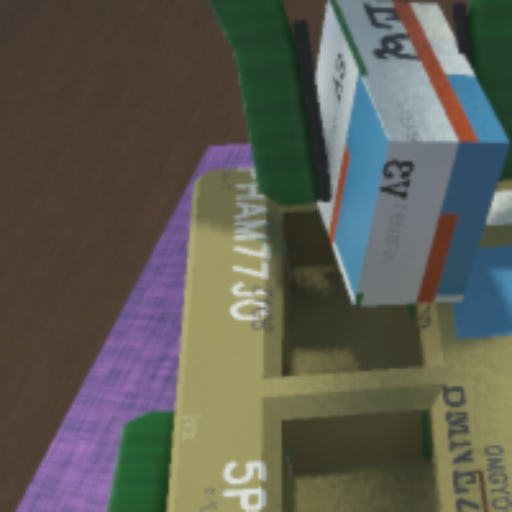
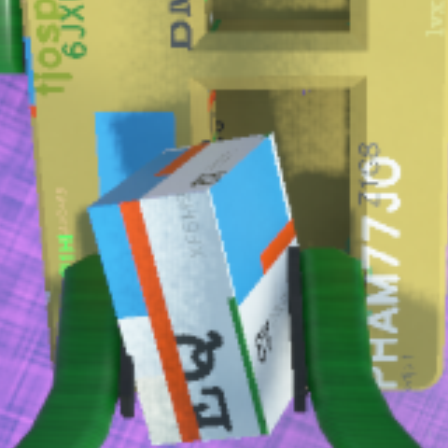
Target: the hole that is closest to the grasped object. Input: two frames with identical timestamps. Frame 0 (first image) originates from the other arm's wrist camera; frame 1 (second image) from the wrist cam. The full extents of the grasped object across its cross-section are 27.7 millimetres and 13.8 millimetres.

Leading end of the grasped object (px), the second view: (244, 250)
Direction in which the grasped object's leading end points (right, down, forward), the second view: [0.25, -0.33, 0.91]

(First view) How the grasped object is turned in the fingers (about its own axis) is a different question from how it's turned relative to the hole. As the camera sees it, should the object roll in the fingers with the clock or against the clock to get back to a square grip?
with the clock

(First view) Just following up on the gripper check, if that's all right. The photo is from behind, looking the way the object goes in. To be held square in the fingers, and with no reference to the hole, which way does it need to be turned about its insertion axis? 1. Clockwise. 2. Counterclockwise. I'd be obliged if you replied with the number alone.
1
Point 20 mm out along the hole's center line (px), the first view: (335, 142)
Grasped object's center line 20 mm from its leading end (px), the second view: (190, 310)

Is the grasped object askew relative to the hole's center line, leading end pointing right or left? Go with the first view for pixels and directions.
Left
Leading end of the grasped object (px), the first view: (379, 229)
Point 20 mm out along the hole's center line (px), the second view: (274, 272)
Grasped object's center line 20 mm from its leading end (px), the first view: (409, 94)

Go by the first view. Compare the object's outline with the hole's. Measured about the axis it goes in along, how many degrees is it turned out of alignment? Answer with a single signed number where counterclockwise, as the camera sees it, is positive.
+12.0 degrees
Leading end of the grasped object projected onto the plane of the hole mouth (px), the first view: (381, 255)
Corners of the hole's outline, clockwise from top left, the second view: (206, 92), (350, 92), (350, 331), (215, 332)
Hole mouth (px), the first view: (348, 273)
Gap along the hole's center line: 4 mm
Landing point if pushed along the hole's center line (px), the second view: (246, 238)

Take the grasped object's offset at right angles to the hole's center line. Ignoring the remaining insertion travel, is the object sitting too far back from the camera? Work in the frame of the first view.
Yes.
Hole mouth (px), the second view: (280, 216)
